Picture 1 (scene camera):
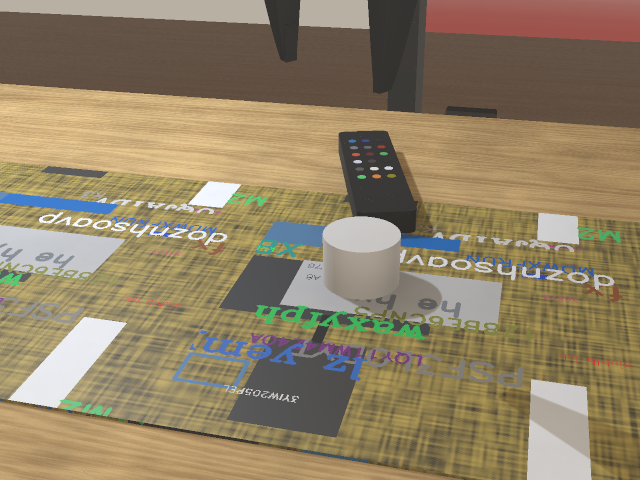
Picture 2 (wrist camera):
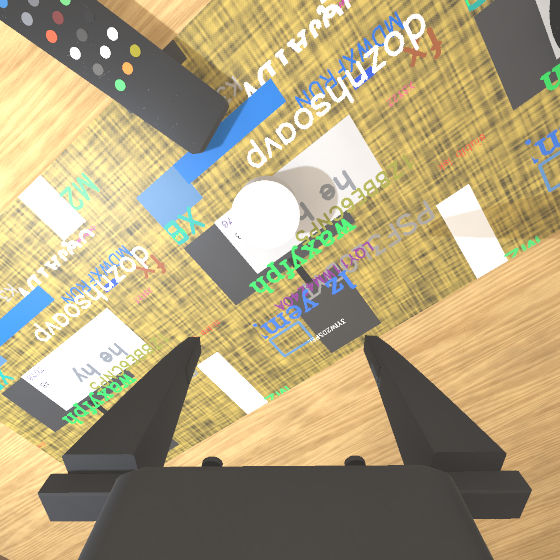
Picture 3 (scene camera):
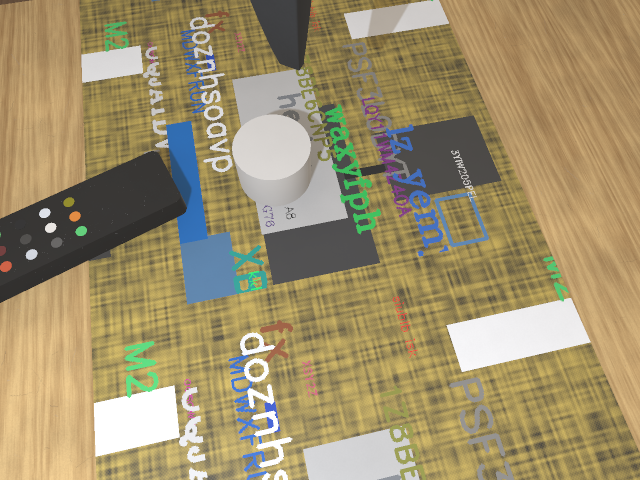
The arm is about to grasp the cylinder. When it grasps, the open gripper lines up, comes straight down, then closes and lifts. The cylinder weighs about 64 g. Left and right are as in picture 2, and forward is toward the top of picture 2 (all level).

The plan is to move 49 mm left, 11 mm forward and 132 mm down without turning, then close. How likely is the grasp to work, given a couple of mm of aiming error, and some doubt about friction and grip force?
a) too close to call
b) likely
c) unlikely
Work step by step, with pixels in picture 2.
Open fingertips: (176, 239) and (267, 238)
Their height above the table: 17 mm
Way in: a finger hits the cylinder at (268, 248).
Answer: c

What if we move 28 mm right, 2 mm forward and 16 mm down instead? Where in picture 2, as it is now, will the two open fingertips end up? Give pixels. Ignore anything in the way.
(264, 322) and (413, 321)
